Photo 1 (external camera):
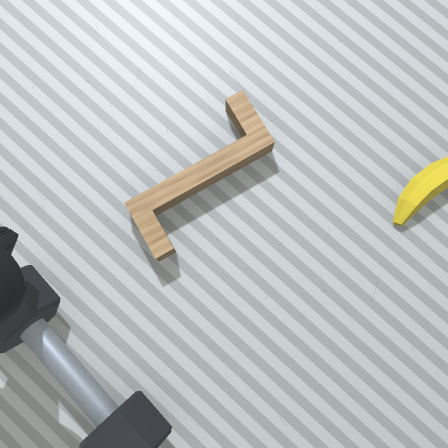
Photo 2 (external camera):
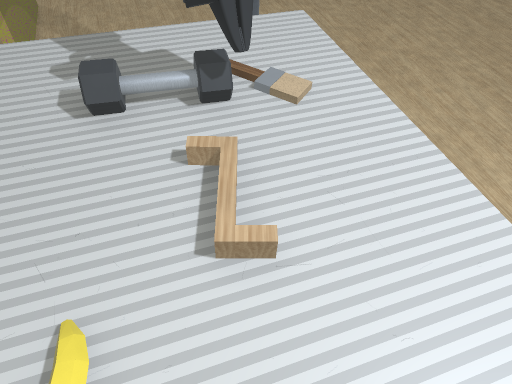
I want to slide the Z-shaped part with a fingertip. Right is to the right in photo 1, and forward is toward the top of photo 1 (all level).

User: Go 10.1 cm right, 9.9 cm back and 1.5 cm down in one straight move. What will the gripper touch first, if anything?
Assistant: Nothing
